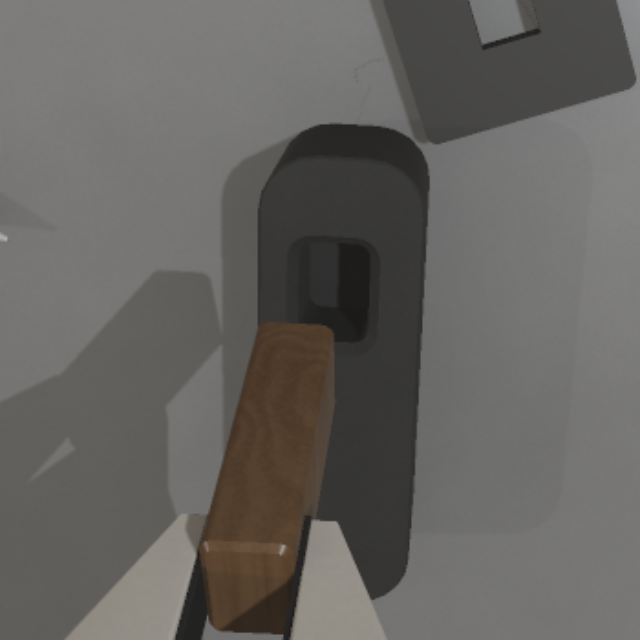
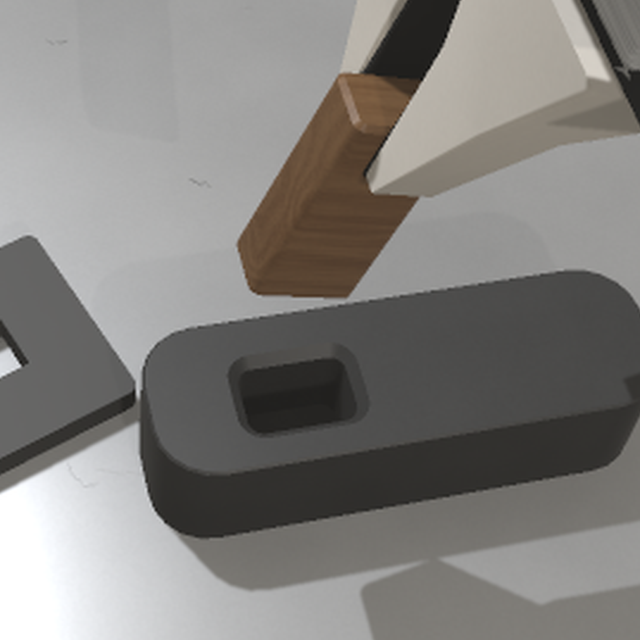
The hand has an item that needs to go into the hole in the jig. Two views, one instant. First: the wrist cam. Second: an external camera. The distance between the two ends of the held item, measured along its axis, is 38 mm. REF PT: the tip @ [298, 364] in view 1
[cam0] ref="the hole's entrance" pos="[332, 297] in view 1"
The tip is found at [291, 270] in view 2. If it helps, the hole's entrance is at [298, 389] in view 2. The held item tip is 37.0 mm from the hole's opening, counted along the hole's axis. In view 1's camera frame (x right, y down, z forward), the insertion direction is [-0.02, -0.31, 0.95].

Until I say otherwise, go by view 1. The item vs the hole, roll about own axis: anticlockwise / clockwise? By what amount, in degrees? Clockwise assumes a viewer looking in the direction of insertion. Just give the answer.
0°

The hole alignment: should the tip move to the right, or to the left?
Right

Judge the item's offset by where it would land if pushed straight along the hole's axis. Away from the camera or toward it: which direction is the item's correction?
Away from the camera.

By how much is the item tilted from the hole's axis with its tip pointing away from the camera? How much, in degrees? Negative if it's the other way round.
-17
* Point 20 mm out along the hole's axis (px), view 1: [318, 345]
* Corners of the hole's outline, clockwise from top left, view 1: [297, 244], [370, 248], [366, 347], [296, 344]
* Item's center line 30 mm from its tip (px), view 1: [261, 535]
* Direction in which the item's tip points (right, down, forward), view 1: [0.01, -0.58, 0.81]
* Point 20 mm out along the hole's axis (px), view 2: [310, 323]
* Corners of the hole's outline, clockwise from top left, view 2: [235, 366], [343, 349], [362, 412], [252, 430]
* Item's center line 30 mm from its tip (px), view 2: [376, 142]
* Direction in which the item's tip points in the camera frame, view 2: [-0.37, 0.62, 0.70]
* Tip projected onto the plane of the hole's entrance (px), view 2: [271, 398]
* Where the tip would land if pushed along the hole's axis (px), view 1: [327, 270]

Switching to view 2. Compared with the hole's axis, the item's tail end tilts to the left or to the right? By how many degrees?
Right, 17°

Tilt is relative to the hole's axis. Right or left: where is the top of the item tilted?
right
